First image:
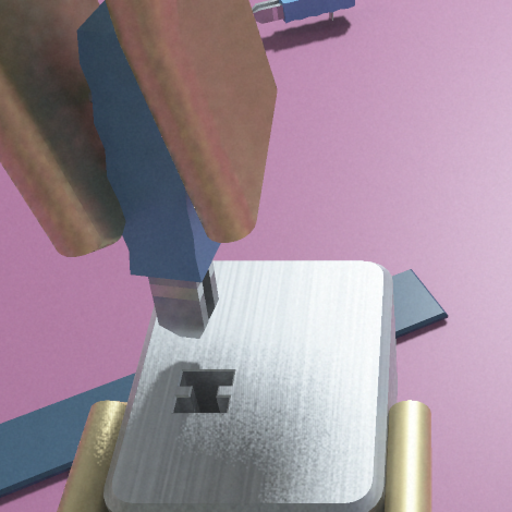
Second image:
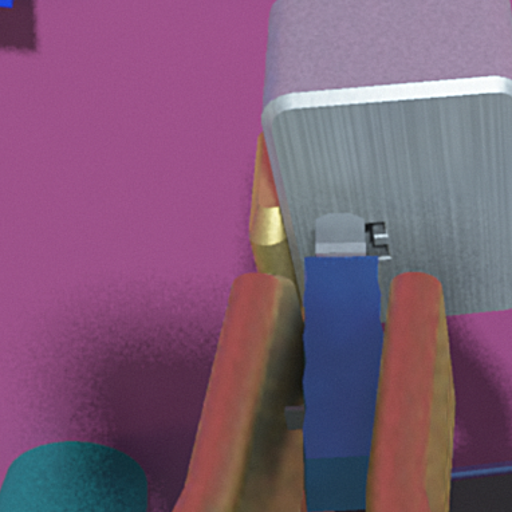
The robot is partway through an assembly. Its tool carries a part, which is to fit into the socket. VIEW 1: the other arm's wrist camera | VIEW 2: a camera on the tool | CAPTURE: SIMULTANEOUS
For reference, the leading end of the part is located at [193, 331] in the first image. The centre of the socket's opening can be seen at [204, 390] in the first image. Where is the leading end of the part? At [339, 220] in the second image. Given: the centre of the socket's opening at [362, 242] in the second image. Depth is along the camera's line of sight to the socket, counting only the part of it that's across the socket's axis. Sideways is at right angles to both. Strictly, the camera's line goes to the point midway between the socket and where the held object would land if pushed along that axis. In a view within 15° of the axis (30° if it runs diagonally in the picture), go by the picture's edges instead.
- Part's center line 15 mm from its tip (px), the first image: [165, 187]
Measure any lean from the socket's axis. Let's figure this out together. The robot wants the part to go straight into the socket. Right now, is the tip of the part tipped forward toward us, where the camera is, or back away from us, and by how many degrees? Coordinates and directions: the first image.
Forward toward us, 4 degrees.
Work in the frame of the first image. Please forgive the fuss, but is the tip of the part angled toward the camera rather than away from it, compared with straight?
Yes
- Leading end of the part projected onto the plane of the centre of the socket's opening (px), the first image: [197, 347]
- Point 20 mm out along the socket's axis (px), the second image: [365, 420]
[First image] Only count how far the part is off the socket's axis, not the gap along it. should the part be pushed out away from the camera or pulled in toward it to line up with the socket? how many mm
pulled in toward the camera, 5.1 mm
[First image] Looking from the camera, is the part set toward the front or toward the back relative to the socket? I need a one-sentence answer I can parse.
It is set toward the back.
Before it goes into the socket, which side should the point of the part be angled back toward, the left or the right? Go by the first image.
It should be angled back toward the right.
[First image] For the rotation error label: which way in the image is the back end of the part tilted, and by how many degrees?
Right, 3°
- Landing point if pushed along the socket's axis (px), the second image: [339, 204]
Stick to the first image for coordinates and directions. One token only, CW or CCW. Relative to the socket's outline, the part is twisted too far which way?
CW
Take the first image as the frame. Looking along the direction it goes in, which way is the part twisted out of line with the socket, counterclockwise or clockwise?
It's twisted 8° clockwise out of line.
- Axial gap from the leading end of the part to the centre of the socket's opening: 2.1 mm
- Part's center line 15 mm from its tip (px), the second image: [342, 341]
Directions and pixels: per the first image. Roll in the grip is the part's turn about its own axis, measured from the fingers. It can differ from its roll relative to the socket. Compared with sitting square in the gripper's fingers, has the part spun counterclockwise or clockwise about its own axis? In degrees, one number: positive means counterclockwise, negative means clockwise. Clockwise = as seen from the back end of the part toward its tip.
-7
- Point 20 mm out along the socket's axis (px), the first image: [152, 212]
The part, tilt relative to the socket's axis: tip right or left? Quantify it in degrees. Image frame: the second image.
1° left
